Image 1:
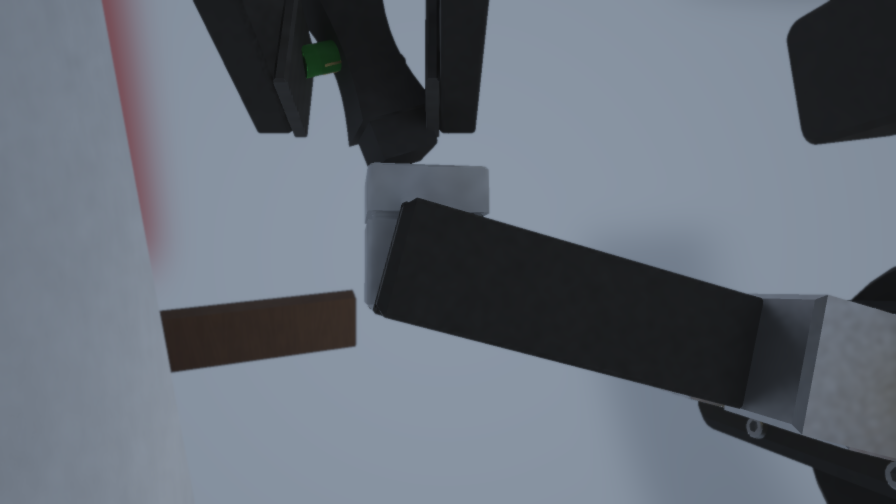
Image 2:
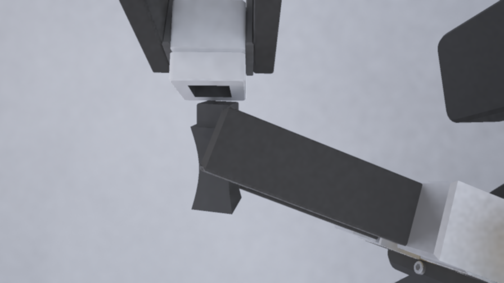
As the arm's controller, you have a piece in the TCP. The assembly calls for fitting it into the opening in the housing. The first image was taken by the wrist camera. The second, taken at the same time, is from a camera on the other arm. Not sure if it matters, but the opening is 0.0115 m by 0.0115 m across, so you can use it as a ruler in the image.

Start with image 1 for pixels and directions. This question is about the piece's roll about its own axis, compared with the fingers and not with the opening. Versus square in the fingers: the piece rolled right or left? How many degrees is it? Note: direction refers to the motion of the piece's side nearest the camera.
20° right

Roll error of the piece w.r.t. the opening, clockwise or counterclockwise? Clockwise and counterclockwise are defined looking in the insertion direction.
counterclockwise

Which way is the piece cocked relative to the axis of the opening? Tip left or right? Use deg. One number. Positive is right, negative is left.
22

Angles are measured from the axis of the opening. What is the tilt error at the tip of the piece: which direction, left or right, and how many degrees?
Right, 22°

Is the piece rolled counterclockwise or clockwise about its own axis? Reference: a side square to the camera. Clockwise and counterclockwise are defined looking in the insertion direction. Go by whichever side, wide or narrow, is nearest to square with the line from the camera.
counterclockwise

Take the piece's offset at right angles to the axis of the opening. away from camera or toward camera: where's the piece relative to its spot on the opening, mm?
toward camera, 2.3 mm

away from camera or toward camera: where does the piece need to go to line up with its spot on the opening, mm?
away from camera, 2.3 mm

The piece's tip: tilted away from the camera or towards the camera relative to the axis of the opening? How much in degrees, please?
1° away
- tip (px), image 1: [404, 160]
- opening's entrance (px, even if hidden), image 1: [422, 176]
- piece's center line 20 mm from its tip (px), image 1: [362, 54]
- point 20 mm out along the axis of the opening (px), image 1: [422, 66]
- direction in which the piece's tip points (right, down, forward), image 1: [0.37, 0.93, -0.02]
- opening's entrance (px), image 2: [211, 91]
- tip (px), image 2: [218, 102]
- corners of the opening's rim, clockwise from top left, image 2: [187, 85], [229, 85], [231, 97], [194, 97]
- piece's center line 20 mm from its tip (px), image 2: [218, 165]
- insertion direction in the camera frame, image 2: [0.01, -0.99, 0.14]
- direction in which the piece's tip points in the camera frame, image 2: [0.03, -0.97, -0.23]
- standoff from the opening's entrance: 2.3 mm
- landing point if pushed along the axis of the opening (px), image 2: [218, 95]
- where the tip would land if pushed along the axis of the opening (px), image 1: [404, 173]

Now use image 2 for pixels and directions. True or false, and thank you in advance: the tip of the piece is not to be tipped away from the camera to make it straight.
False

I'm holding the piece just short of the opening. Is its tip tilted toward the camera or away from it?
Toward the camera.
